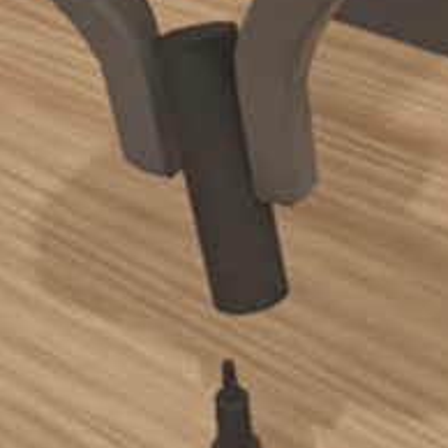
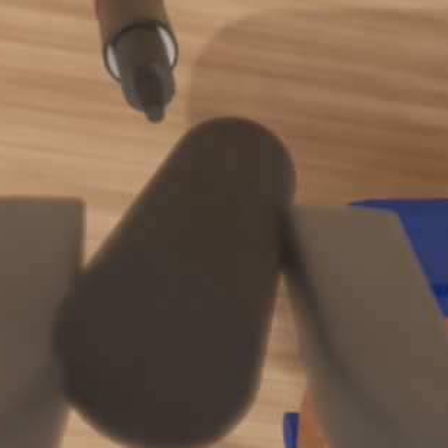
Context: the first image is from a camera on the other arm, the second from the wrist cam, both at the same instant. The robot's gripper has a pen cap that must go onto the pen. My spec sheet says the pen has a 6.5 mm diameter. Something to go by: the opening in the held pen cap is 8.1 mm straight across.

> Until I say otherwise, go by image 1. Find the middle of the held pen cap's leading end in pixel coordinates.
(251, 298)
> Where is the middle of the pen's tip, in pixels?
(228, 362)
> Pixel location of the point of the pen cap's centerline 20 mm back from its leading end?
(224, 171)
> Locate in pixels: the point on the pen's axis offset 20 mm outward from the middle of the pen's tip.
(219, 265)
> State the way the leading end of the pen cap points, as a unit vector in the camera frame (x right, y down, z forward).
[0.17, 0.88, 0.43]
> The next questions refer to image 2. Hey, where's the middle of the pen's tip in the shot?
(155, 114)
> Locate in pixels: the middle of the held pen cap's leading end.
(230, 179)
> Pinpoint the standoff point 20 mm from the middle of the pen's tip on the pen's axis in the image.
(176, 199)
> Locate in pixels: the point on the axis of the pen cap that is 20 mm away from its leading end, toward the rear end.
(201, 246)
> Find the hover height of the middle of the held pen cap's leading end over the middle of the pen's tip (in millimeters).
15.7
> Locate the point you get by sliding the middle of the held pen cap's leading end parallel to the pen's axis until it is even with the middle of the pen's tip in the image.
(207, 115)
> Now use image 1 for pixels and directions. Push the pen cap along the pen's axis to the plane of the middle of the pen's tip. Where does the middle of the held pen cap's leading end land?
(256, 373)
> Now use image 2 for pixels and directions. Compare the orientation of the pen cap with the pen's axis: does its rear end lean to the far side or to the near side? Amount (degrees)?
14.6° to the near side
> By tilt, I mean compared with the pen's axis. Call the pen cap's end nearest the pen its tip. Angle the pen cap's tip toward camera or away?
toward
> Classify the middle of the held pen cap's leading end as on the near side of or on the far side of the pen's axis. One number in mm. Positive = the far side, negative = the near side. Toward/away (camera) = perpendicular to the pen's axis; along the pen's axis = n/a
1.8
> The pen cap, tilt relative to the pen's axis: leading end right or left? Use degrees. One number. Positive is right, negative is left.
11.2
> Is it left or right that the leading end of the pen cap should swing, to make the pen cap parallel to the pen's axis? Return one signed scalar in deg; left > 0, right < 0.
11.2
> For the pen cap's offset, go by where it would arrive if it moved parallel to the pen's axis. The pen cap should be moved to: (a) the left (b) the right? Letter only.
a
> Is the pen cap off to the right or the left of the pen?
It's off to the right.
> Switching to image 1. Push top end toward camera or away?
toward
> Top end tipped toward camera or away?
away
